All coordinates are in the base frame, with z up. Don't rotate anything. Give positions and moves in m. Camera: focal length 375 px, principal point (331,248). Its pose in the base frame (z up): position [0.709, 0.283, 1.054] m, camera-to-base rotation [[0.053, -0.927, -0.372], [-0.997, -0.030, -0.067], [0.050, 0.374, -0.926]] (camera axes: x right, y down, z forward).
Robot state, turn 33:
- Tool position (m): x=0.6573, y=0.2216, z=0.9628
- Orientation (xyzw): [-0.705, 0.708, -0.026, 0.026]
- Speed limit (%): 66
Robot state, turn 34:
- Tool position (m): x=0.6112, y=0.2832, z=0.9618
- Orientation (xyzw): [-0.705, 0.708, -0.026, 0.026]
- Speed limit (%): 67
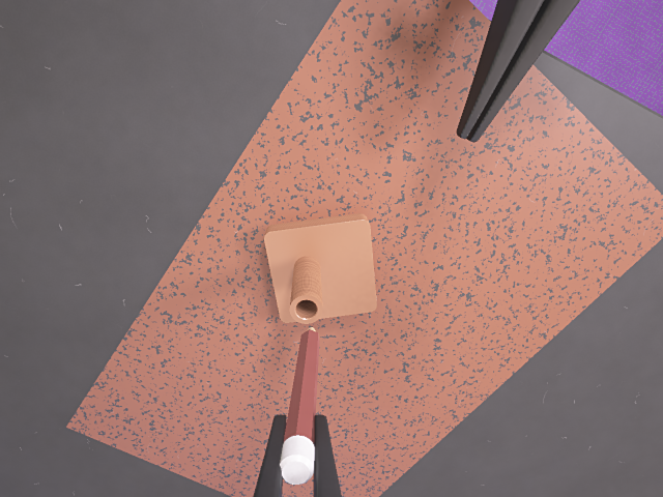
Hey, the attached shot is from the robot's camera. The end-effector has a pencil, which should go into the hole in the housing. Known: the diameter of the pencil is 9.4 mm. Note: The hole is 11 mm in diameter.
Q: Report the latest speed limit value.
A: 67%

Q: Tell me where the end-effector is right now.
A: x=0.6112, y=0.2832, z=0.9618

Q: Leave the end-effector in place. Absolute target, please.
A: x=0.6112, y=0.2832, z=0.9618

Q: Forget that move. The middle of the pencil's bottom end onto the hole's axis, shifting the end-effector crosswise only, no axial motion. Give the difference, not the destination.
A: x=0.0089, y=0.0030, z=0.0000
